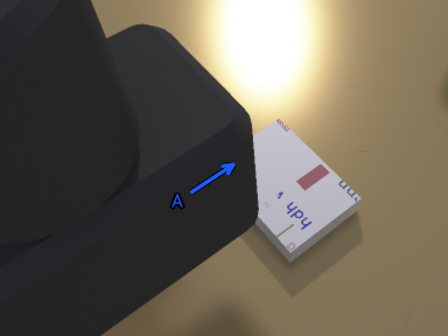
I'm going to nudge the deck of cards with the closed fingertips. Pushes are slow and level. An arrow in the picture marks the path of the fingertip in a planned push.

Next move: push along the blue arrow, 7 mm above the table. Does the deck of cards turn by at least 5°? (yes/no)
yes
